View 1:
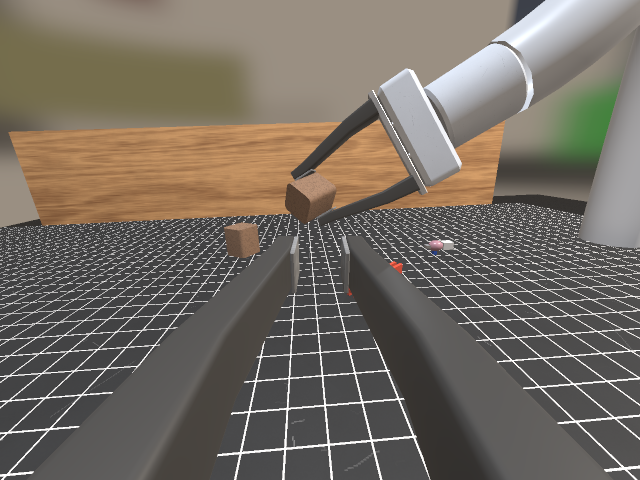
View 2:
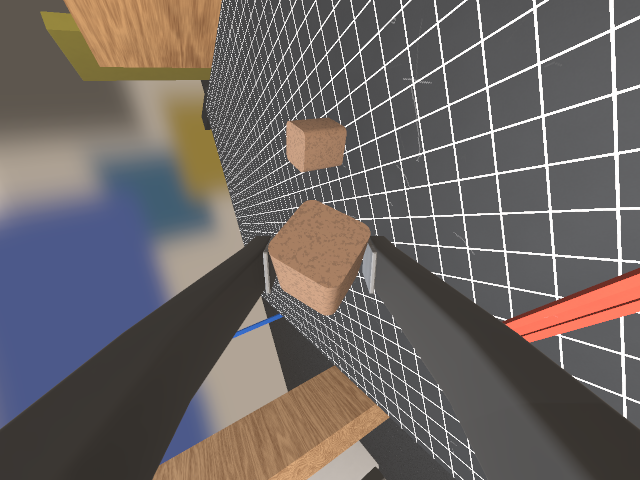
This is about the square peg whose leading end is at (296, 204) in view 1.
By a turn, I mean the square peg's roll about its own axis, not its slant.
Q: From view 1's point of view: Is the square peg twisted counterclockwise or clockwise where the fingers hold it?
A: counterclockwise
